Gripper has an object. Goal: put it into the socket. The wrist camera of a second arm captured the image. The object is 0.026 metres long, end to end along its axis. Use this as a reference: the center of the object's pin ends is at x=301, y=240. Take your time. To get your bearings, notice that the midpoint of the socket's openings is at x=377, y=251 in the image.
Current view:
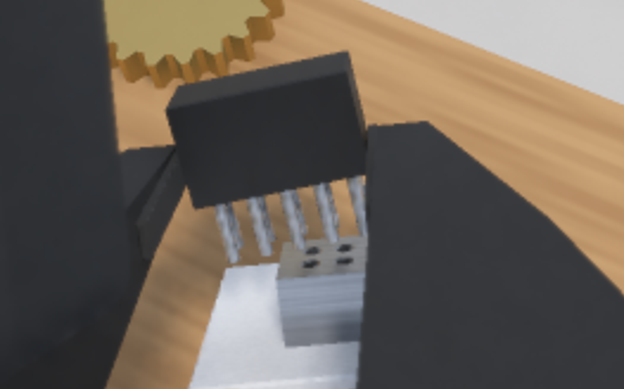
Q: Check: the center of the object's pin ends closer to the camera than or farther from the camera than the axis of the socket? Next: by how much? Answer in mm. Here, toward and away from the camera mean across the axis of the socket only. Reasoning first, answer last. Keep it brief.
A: Leading end at x=301, y=240, socket at x=377, y=251
Gap along the axis ≈ 2.8 mm
Pushed straight in, it lands at x=303, y=257
Its miss has a component of 3.1 px farther from the camera
Scale that way ≈ 2.48 px/mm
Offset = 3.1 / 2.48 = 1.2 mm
Answer: 1.2 mm farther
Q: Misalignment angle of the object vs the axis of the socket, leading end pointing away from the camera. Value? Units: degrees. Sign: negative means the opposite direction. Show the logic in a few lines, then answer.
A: Leading end at x=301, y=240
20 mm back along its center line: x=268, y=117
If it were straight, that would be at x=284, y=114
The difference has a component of 0.8 px closer to the camera
At about 1.83 px/mm, that's 0.8 / 1.83 = 0.4 mm
Its back end leans asin(0.4 / 20) = 1° that way, so its leading end points farther from the camera
Answer: 1
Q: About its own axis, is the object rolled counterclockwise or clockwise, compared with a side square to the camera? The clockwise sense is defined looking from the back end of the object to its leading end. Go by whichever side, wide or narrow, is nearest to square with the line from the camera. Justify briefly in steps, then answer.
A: Across its leading end, its midline runs from x=230, y=254 to x=372, y=225
Square to the camera, that would run from x=229, y=259 to x=371, y=221
So it's rolled about 9° clockwise
Answer: Clockwise
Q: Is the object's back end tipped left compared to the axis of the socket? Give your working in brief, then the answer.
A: Leading end at x=301, y=240
20 mm back along its center line: x=268, y=117
If it were straight, that would be at x=284, y=114
The difference has a component of 16.1 px left
At about 6.84 px/mm, that's 16.1 / 6.84 = 2.4 mm
Its back end leans asin(2.4 / 20) = 7° that way, so its leading end points right
Answer: Yes
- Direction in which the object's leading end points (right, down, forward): [0.21, 0.92, 0.34]
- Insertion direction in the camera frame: [0.09, 0.95, 0.31]
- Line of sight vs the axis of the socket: 68°
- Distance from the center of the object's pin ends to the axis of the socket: 11.4 mm
